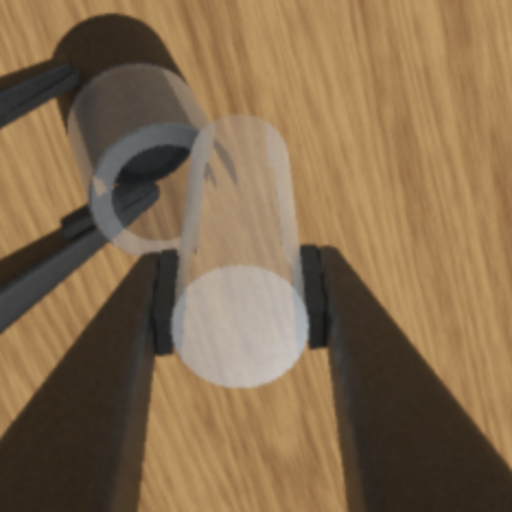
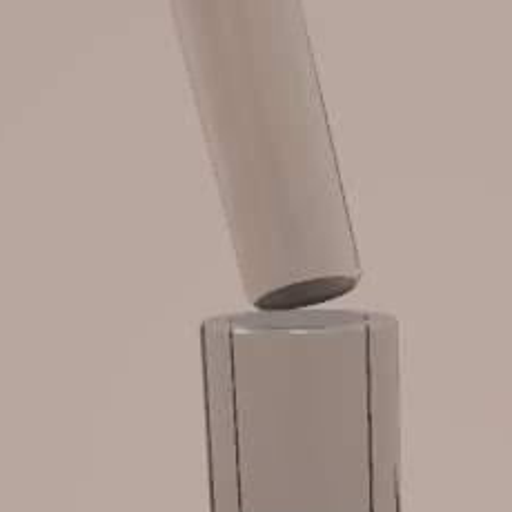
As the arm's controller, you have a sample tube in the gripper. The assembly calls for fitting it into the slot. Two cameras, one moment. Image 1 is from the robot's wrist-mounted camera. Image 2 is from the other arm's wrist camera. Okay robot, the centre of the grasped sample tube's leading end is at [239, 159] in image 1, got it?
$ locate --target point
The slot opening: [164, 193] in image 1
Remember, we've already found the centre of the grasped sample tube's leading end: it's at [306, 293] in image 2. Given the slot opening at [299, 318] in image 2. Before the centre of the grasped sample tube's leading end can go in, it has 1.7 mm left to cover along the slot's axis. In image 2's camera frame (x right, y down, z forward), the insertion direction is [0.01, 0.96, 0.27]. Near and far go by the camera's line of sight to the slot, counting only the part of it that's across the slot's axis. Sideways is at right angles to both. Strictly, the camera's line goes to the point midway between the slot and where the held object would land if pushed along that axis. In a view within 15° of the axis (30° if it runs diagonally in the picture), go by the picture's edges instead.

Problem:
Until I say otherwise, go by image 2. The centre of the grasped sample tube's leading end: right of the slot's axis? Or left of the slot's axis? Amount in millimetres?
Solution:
Right, 1 mm

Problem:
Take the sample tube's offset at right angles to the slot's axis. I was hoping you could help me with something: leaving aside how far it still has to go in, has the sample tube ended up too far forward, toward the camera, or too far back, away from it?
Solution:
back

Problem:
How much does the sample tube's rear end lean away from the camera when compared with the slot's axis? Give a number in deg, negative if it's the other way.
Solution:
-9.0

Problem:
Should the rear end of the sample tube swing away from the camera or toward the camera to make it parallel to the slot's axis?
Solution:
Away

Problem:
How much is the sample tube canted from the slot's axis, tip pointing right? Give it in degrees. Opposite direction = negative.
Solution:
11.4

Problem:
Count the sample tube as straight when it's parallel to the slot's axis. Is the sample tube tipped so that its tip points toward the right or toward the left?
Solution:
Its tip points toward the right.
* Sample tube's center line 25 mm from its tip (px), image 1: [239, 225]
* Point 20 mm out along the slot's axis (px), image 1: [194, 260]
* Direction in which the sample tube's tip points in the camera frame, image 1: [-0.07, -0.36, 0.93]
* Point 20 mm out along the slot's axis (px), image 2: [291, 120]
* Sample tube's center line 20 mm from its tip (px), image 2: [263, 113]
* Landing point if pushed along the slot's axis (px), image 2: [307, 307]
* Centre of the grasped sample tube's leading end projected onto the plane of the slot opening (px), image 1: [236, 154]

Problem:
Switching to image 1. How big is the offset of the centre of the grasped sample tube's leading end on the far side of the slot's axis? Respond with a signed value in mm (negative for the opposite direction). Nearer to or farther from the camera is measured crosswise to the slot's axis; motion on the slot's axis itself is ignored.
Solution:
0

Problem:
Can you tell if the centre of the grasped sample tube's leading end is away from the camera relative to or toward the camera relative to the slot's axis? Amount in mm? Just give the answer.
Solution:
0 mm
